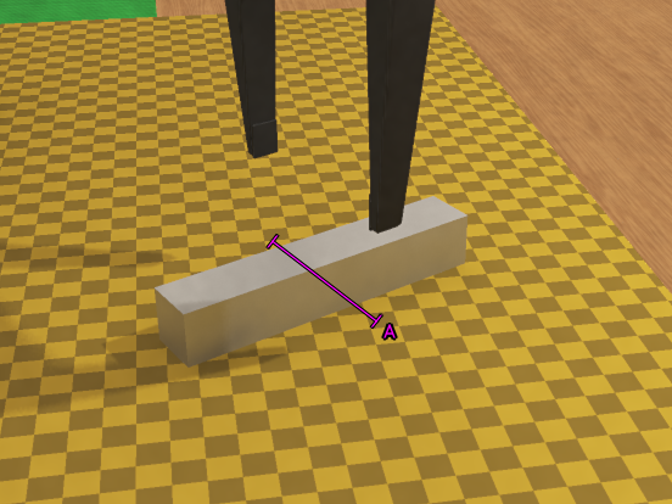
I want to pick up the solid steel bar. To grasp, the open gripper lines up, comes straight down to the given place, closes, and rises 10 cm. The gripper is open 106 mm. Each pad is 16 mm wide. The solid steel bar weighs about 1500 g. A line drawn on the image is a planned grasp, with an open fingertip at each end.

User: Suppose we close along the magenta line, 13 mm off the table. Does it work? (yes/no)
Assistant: yes
